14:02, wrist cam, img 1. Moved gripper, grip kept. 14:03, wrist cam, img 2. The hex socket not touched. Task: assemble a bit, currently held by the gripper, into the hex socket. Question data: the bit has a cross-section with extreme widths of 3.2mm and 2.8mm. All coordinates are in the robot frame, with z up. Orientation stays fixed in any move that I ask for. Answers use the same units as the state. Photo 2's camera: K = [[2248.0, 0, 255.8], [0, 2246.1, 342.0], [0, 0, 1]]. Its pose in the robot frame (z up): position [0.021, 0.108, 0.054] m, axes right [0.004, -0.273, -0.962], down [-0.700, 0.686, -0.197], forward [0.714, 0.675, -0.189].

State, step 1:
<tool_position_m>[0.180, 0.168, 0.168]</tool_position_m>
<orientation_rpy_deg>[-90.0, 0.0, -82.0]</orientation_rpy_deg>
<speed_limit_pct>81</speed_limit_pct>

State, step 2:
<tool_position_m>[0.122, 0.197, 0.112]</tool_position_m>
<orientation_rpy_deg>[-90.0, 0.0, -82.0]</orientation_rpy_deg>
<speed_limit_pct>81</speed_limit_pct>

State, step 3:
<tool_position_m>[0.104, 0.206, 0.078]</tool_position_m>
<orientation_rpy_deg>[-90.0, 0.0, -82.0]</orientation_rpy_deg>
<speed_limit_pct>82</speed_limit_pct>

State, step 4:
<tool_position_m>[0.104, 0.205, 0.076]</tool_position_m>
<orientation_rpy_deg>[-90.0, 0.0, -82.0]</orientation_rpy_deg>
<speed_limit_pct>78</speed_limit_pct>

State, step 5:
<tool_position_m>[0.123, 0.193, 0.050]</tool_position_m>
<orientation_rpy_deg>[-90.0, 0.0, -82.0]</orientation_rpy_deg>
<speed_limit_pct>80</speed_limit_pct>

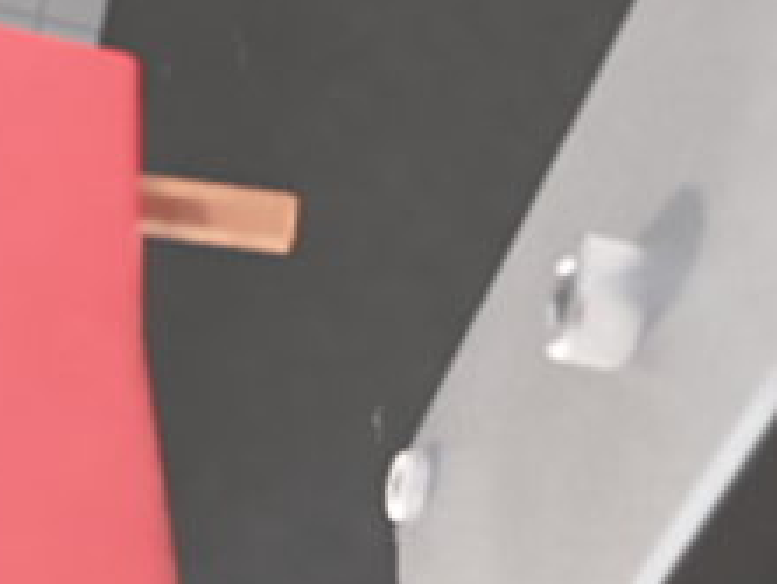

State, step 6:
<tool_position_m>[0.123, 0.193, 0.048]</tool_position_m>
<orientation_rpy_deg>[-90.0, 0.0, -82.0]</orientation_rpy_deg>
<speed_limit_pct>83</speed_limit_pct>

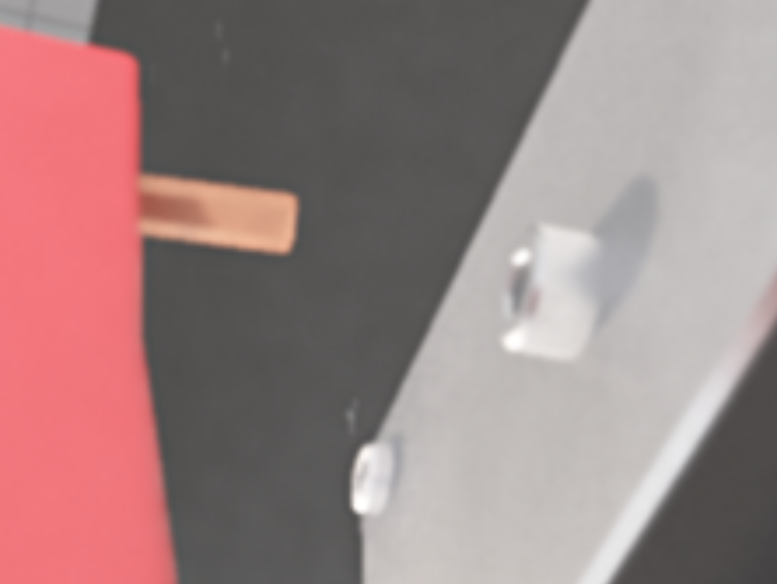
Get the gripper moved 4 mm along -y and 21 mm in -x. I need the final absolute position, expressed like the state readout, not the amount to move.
[0.102, 0.189, 0.048]
